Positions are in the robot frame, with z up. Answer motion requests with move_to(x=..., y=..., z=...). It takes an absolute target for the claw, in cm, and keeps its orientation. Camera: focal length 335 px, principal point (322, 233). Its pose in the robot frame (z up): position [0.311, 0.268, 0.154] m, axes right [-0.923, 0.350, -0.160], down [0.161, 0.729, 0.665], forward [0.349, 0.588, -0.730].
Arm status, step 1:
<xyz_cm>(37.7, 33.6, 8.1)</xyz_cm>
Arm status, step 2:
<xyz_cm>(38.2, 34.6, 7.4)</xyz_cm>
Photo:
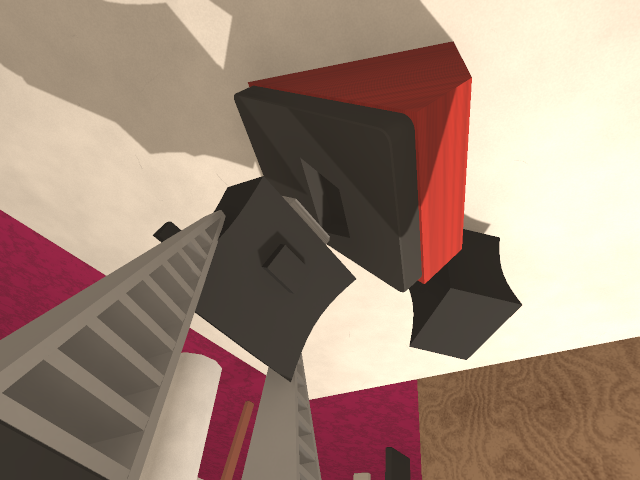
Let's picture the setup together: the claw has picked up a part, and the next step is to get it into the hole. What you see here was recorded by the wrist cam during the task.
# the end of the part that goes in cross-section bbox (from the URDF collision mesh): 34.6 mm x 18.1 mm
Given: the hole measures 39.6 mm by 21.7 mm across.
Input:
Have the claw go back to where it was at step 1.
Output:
move_to(x=37.7, y=33.6, z=8.1)
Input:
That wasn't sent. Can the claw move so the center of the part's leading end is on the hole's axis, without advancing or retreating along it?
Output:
move_to(x=38.0, y=34.6, z=7.6)
